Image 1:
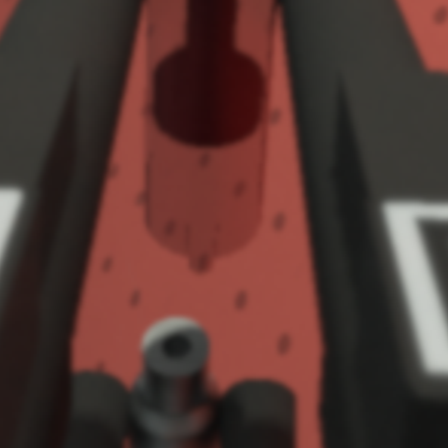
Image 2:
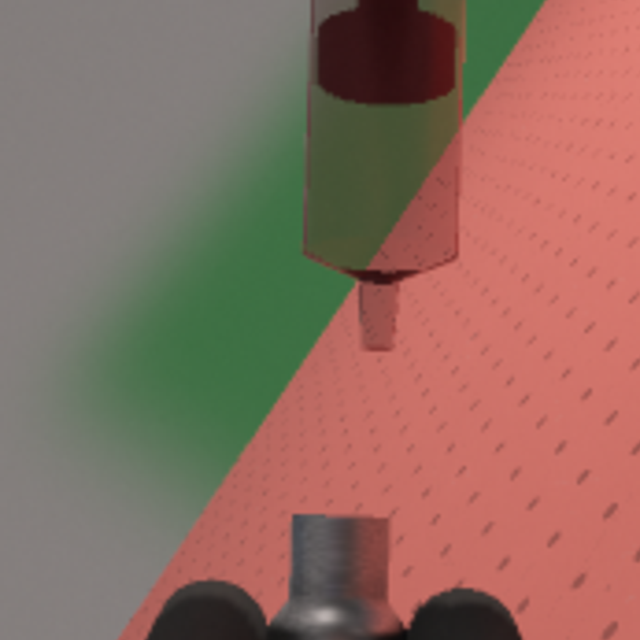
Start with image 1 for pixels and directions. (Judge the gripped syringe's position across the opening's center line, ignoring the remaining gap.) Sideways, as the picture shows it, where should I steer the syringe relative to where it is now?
Further left
